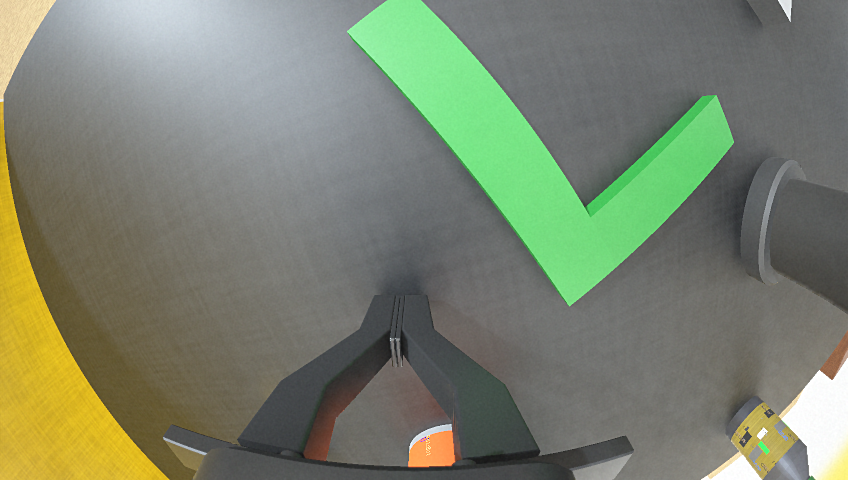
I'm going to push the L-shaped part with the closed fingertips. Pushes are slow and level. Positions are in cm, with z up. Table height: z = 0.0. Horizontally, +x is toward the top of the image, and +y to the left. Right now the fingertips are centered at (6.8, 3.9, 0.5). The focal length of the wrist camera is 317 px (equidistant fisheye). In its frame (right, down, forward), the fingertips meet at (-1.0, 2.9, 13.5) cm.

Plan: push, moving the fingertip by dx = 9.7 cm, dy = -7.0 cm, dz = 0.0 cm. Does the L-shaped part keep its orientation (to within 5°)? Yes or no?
No

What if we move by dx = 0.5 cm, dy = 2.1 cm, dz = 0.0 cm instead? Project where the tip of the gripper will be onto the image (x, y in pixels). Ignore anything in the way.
(352, 296)

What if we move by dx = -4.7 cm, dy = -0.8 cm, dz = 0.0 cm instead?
(419, 387)

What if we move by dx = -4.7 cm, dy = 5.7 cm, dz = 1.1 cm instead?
(292, 393)

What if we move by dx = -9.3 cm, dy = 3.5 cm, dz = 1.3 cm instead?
(345, 454)
